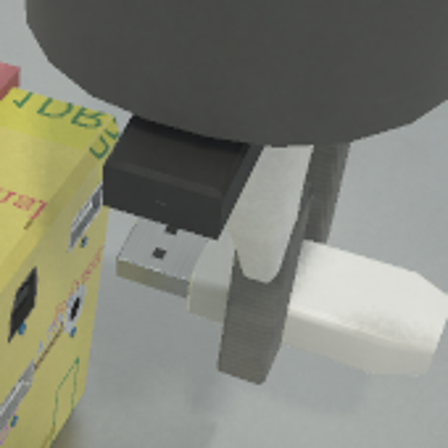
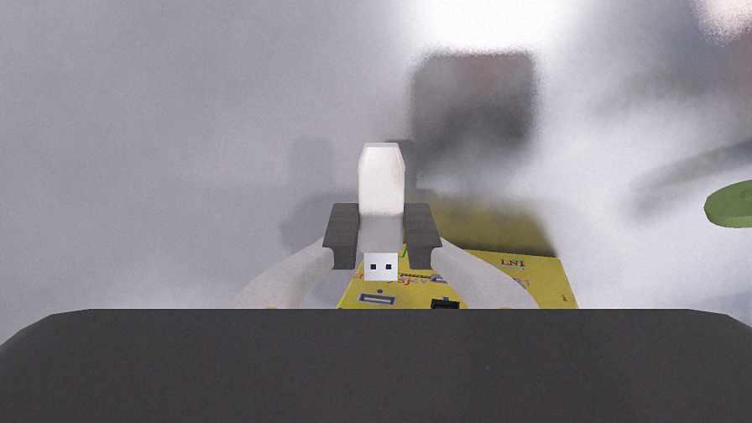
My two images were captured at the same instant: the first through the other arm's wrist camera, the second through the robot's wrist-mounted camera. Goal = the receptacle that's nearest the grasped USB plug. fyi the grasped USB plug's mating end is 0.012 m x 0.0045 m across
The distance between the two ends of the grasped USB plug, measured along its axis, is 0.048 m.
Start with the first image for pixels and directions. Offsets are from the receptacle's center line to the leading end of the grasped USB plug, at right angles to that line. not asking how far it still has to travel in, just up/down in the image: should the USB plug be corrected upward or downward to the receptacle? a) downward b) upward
b

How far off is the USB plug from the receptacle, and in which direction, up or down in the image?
1.7 mm down
